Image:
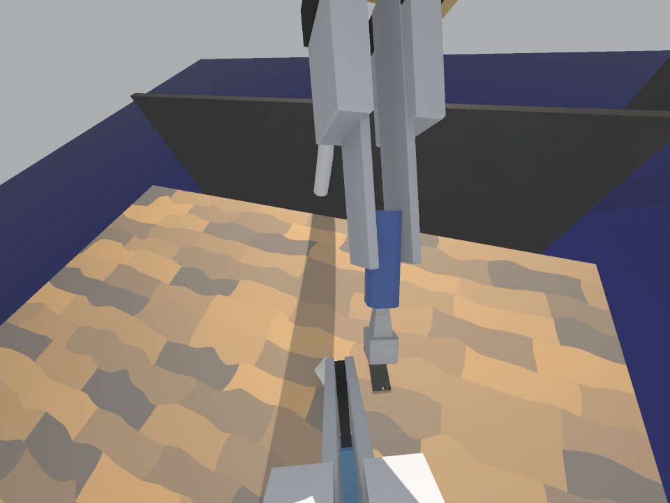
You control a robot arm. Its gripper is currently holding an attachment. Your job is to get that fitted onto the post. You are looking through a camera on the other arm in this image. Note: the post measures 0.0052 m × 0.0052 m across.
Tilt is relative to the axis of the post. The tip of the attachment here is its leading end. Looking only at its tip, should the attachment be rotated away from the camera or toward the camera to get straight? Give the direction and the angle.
Toward the camera, 2°
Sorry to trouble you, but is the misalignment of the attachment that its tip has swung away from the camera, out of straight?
Yes
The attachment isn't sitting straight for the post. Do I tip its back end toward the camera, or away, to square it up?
Away
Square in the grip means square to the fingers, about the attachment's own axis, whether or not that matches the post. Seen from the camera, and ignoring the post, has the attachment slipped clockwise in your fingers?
Yes
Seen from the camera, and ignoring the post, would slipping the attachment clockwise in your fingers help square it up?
No
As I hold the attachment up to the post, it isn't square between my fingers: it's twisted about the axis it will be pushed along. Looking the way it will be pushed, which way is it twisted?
Clockwise
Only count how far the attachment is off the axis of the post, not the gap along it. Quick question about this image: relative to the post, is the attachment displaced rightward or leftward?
It's displaced rightward.
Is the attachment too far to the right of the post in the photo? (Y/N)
Y
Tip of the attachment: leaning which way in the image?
Left
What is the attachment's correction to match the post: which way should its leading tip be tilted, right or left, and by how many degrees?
Right, 5 degrees
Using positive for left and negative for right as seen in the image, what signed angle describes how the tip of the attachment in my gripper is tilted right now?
5°
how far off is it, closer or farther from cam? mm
farther, 3.5 mm
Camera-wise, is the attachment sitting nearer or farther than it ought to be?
farther
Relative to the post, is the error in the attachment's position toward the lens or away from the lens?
Away from the lens
